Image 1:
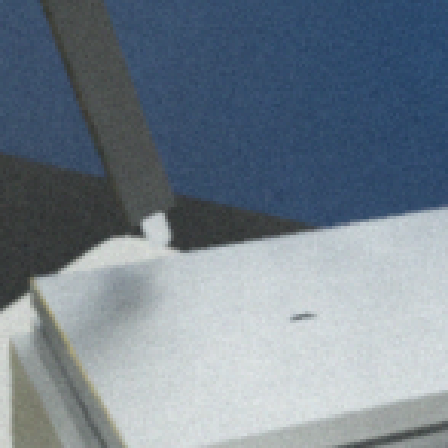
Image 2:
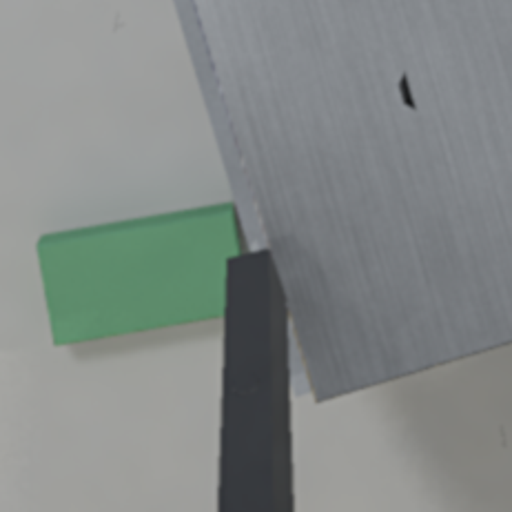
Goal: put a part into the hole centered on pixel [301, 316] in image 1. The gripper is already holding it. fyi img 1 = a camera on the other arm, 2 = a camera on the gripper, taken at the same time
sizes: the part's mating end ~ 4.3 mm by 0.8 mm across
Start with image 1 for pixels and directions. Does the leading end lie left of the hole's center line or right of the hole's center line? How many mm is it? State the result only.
left, 26.8 mm
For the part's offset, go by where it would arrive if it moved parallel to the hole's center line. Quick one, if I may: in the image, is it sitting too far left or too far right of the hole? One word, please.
left
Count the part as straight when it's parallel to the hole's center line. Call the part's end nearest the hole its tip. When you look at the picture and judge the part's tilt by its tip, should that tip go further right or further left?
The tip should go further left.
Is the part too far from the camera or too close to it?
Too far from the camera, by 18.4 mm.
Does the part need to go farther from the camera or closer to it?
Closer to the camera, by 18.4 mm.
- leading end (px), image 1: (161, 245)
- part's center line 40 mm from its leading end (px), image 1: (93, 62)
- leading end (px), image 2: (256, 245)
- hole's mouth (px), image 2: (405, 92)
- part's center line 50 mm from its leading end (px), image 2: (257, 495)
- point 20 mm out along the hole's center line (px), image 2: (426, 113)
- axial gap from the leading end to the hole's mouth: 1.4 mm
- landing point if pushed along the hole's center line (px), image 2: (256, 243)
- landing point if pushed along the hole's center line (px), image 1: (161, 252)
